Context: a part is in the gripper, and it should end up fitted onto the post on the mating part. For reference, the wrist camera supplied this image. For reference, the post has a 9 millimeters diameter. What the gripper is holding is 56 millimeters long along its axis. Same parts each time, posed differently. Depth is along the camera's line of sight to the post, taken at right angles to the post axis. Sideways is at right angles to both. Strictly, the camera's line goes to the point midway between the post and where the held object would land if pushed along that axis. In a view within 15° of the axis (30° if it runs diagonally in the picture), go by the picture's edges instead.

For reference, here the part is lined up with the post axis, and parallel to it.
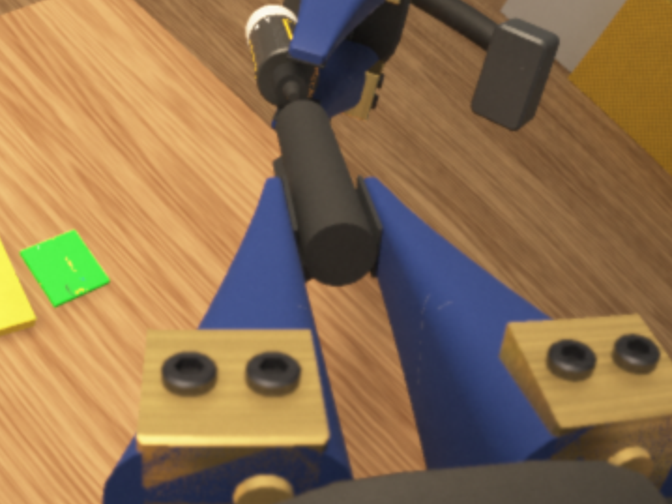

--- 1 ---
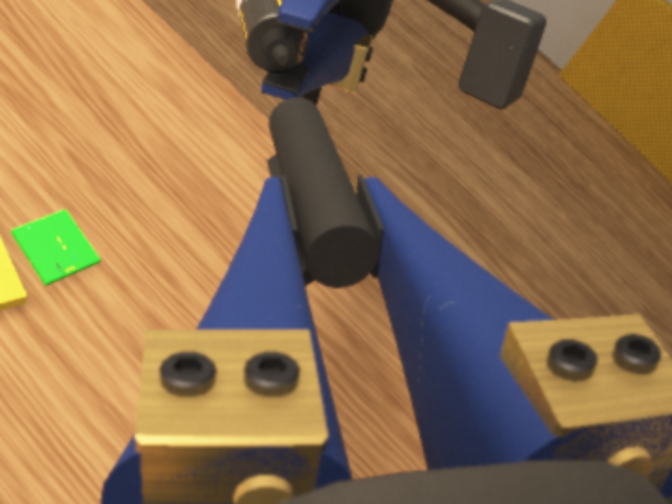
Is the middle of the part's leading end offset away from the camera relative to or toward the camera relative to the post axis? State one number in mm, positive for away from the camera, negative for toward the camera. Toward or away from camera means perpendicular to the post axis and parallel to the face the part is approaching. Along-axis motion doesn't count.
6.3

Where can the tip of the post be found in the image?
(282, 60)

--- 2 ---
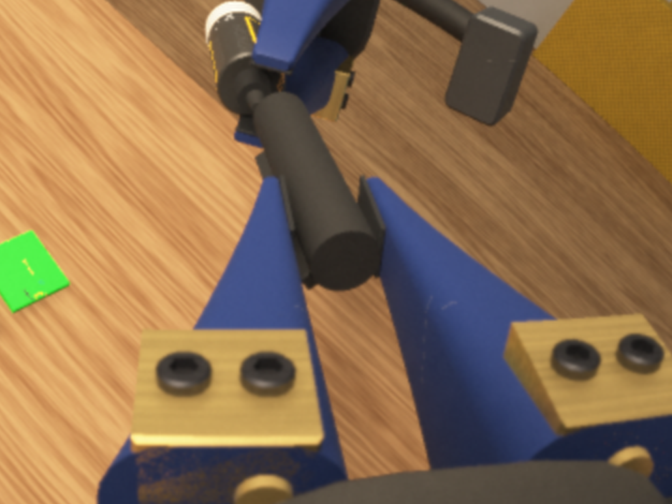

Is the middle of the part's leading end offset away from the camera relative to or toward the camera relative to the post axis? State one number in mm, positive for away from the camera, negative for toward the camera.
3.3

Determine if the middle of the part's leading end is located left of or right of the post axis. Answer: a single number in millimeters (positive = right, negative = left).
4.1

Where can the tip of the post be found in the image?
(258, 108)

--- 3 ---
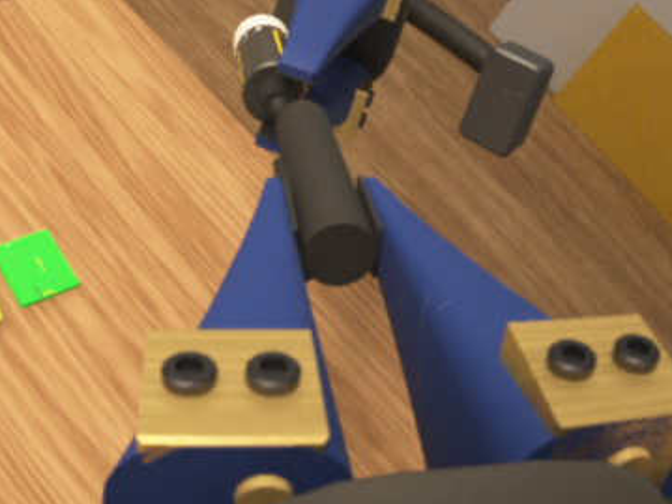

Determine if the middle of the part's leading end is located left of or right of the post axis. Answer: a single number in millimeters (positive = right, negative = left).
4.2

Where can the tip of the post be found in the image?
(280, 114)

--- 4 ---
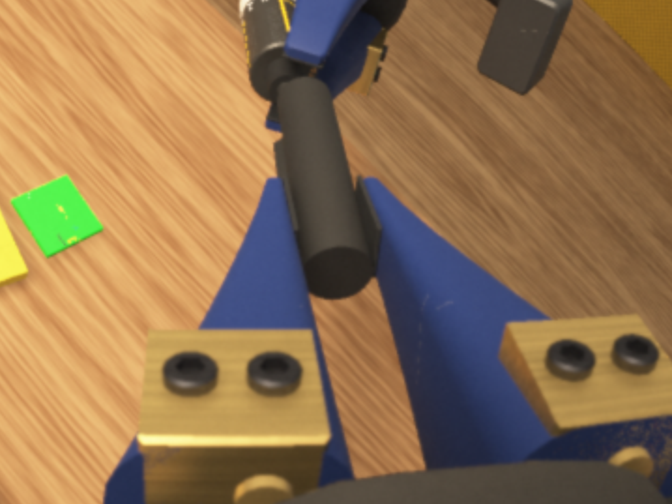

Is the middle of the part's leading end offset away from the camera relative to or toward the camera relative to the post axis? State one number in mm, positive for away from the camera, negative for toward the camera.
-1.2

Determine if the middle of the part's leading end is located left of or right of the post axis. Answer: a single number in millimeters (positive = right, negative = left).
3.5

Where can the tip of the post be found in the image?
(288, 101)

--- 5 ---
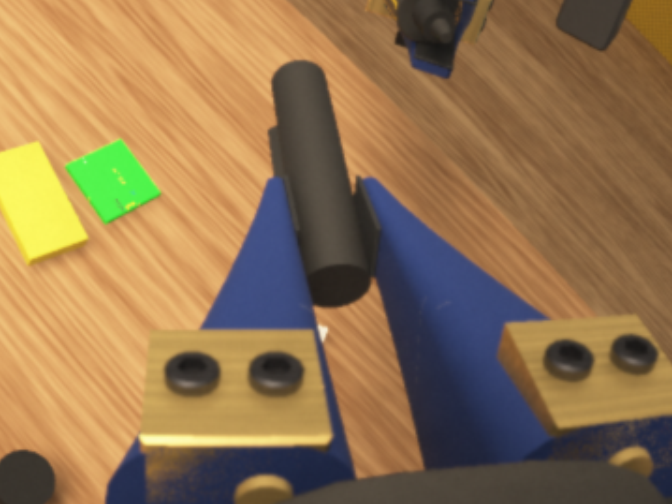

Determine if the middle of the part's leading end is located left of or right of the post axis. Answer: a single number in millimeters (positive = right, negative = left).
-34.0

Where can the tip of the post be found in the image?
(446, 37)

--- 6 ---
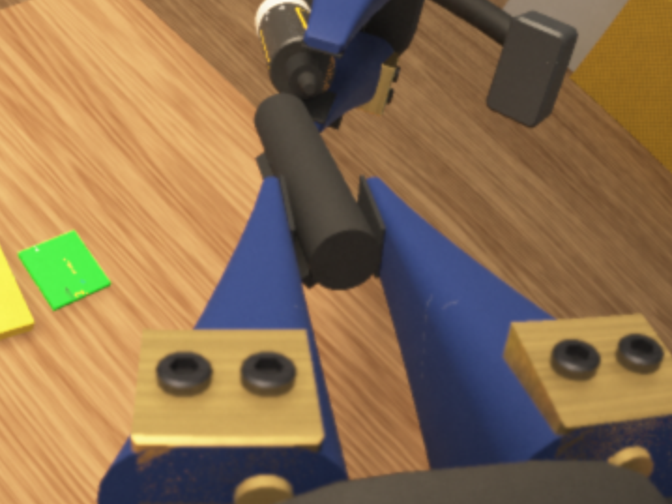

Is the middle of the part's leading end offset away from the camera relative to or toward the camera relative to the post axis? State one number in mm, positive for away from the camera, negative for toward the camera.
2.3

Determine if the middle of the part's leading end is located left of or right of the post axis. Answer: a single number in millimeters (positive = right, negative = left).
-8.3

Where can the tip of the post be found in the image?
(309, 89)

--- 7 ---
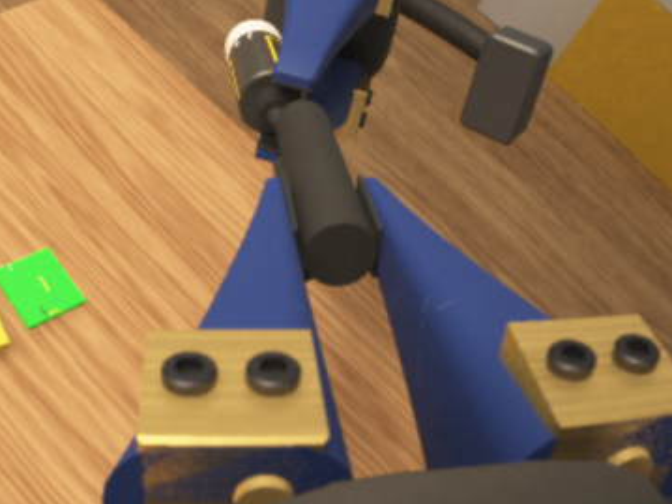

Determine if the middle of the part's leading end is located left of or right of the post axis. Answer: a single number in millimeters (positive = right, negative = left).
4.9

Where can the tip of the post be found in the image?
(279, 125)
